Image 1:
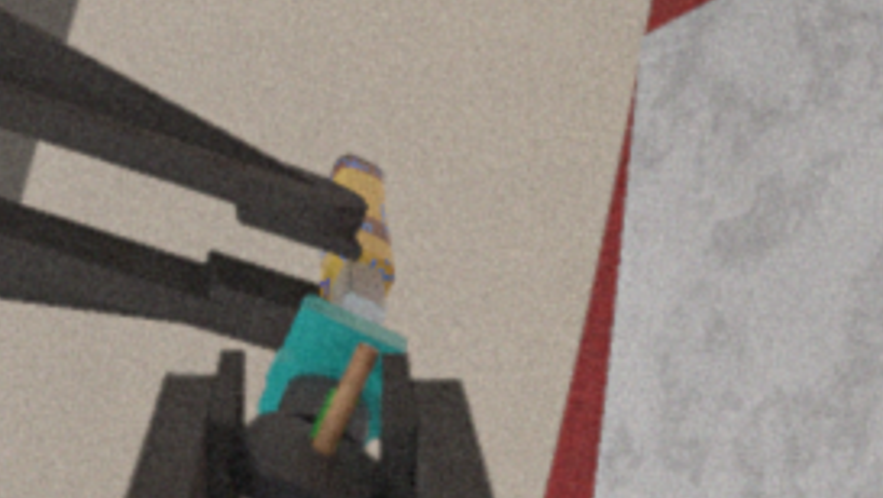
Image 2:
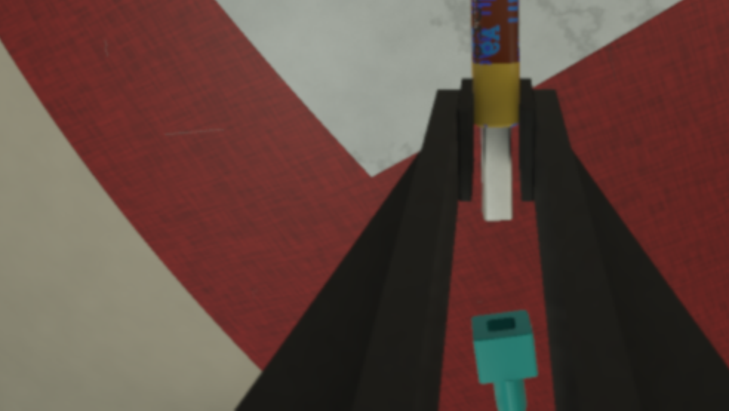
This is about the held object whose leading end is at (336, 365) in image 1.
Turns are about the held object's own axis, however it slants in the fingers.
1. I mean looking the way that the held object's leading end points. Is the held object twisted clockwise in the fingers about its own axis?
Yes

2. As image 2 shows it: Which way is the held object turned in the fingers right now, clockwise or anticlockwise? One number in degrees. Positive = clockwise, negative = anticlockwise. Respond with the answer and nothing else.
-23.0

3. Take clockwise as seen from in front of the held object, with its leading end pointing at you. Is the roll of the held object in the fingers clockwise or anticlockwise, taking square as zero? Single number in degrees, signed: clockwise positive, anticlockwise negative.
-23.0

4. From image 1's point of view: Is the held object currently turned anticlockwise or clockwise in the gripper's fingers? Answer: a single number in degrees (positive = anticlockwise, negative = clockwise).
-23.0
